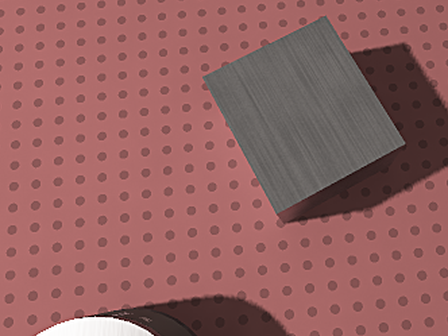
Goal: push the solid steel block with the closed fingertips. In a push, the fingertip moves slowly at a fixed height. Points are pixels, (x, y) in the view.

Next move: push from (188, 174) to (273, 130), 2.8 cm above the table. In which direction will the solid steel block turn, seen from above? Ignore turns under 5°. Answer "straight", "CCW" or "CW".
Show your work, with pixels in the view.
In the view, it goes mostly right.
The center of mass is at (304, 124). Projected to the push's height, it's at (303, 117).
The push's line passes through the center of mass.
Pushing right, through the center of mass, slides it with almost no turn.
Answer: straight
